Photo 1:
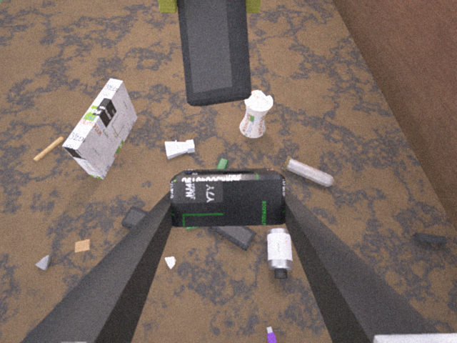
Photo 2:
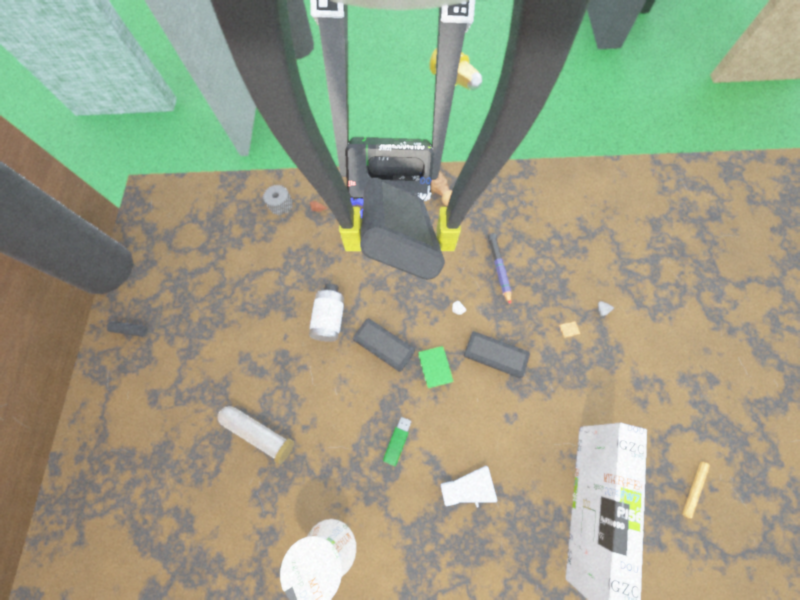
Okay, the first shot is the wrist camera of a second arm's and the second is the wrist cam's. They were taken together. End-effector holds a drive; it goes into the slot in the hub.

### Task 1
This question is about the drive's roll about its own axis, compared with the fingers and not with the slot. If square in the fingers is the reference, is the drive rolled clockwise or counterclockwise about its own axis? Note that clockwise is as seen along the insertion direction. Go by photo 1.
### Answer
Clockwise
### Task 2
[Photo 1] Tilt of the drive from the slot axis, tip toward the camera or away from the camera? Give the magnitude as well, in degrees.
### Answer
Away, 2 degrees
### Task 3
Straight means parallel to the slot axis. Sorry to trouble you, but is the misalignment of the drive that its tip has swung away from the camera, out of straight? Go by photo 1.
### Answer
Yes
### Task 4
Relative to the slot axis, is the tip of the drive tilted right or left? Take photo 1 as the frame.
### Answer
Right
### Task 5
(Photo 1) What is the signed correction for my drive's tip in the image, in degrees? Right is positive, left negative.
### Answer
-4°
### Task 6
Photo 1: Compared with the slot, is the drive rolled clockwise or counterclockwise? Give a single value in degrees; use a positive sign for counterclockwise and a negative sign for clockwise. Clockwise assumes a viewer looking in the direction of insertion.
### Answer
-23
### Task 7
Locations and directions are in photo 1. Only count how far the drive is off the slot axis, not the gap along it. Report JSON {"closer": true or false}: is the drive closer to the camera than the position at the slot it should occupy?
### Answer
{"closer": false}
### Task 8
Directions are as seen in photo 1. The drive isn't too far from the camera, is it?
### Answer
Yes, it is.
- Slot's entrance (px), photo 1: [219, 172]
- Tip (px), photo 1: [218, 102]
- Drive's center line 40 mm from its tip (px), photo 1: [211, 16]
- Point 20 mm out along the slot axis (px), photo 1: [218, 131]
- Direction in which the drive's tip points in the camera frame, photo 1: [0.08, 0.99, 0.14]
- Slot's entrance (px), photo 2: [395, 169]
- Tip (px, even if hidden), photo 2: [394, 198]
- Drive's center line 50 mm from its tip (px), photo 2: [400, 234]
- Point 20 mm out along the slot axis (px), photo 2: [395, 179]
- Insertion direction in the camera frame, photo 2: [0.00, -0.56, 0.83]
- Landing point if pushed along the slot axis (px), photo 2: [395, 178]
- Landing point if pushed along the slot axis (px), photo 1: [220, 171]
